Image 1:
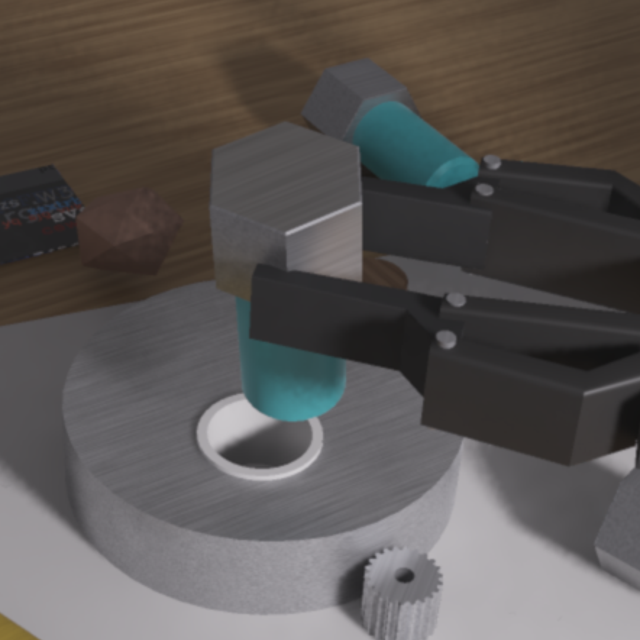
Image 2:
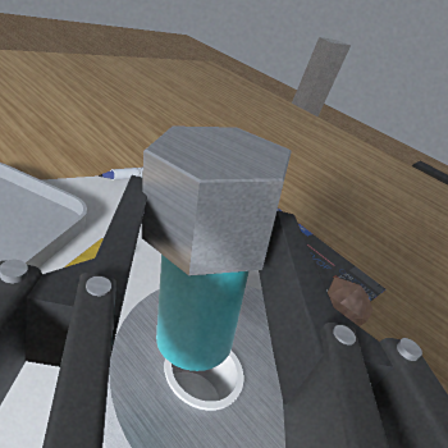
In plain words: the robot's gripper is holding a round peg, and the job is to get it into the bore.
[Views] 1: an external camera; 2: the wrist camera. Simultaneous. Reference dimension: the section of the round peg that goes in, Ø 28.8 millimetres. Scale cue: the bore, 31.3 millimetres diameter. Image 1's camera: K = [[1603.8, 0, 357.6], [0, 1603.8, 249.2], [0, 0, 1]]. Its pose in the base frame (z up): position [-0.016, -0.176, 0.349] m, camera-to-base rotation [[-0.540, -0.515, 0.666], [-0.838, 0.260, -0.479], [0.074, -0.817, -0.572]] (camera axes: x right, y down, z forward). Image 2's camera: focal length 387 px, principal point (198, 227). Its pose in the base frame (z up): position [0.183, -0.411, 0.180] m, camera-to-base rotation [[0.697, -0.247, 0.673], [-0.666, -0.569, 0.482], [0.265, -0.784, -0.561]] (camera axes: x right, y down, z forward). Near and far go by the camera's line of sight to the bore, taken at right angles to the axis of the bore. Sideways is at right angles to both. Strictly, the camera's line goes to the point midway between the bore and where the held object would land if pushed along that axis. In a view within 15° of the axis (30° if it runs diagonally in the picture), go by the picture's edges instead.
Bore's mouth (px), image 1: (260, 432)
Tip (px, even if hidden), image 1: (293, 385)
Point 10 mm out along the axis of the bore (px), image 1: (261, 407)
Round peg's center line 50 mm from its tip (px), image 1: (288, 256)
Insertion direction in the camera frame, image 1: [-0.07, 0.82, 0.57]
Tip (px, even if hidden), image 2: (194, 341)
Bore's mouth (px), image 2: (205, 368)
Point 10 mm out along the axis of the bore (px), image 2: (211, 355)
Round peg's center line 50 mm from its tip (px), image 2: (209, 233)
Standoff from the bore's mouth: 32 mm
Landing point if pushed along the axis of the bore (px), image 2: (174, 387)
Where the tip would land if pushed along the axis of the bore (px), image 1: (288, 470)
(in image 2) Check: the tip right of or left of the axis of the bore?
Left
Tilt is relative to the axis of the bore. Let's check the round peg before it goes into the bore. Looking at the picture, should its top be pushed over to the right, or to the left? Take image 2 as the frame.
Right
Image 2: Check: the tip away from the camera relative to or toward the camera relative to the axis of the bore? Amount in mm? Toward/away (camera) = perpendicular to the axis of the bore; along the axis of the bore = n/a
Toward, 16 mm
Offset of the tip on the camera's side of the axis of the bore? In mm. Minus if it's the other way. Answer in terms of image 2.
16
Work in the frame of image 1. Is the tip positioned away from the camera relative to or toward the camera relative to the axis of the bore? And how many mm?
Toward, 16 mm
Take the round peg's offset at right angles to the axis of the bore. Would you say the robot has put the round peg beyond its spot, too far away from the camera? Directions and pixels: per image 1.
No
